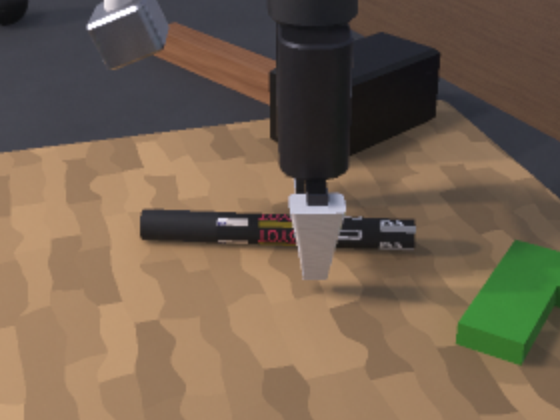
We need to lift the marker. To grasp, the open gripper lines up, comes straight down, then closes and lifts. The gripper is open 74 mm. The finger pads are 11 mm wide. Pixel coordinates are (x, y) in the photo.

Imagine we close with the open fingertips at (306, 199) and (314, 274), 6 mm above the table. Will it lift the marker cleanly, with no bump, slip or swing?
Yes.
